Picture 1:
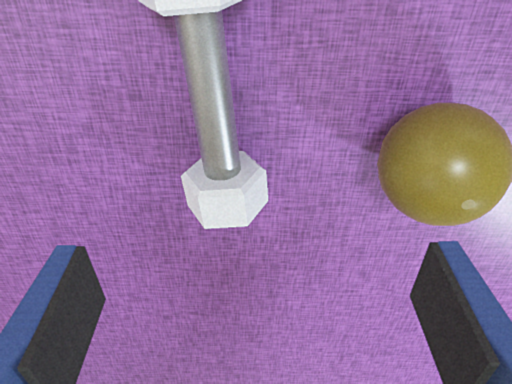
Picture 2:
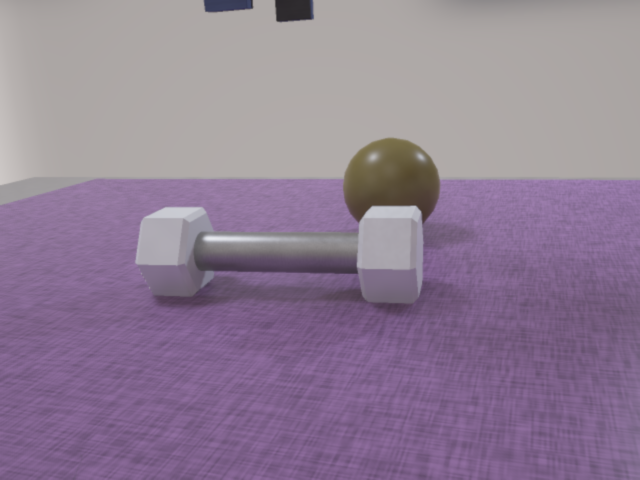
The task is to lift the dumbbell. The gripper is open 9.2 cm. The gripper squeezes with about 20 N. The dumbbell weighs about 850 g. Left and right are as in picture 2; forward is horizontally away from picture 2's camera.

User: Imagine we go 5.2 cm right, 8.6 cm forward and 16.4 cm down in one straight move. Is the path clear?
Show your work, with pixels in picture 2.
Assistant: Path of the gripper's tip: (266, 16) to (359, 245)
Height above the table: 15.8 cm to -0.6 cm
After 10.9 cm, a finger hits the ball at (359, 150).
Answer: No
